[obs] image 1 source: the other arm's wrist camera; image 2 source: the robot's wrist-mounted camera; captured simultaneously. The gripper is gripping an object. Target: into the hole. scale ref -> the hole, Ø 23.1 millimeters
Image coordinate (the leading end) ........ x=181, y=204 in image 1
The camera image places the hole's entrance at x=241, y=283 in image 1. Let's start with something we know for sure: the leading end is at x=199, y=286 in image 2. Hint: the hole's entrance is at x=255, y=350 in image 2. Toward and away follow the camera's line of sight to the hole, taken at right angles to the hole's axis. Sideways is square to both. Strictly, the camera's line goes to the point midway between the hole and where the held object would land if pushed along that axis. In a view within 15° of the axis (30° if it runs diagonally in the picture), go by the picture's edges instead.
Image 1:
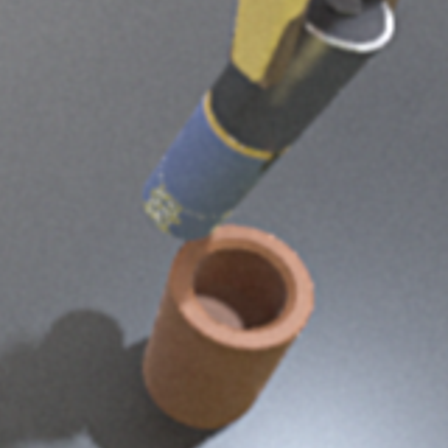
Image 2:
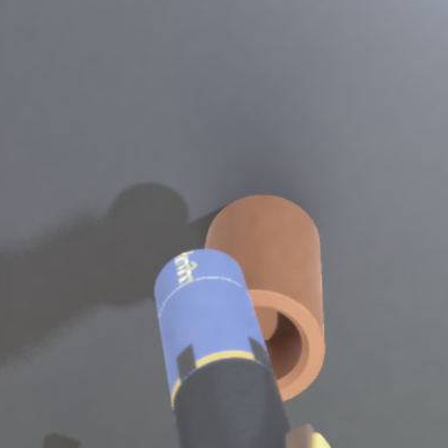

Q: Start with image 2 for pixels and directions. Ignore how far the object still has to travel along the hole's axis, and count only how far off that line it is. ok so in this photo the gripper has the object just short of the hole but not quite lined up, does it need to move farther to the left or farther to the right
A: farther to the right
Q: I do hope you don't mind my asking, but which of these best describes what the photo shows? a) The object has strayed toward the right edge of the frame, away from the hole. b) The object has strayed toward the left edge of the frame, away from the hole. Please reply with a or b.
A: b
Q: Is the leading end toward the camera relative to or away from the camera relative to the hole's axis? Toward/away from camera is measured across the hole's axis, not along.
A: Toward
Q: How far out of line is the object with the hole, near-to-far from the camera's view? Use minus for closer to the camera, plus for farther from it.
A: -18.9 mm
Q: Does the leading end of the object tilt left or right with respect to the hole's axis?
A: Left
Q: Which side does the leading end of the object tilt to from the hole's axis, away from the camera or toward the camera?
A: Toward
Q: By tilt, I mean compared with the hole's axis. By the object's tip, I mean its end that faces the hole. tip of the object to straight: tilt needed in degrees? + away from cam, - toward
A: +2°
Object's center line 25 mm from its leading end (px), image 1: x=226, y=147
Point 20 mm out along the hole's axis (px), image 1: x=262, y=237
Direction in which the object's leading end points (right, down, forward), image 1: [-0.24, 0.49, 0.84]
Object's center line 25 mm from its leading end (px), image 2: x=215, y=355
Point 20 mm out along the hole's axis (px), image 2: x=251, y=404
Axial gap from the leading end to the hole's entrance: 3.7 mm
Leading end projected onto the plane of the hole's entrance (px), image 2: x=200, y=277
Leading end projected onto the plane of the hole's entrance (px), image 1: x=179, y=213
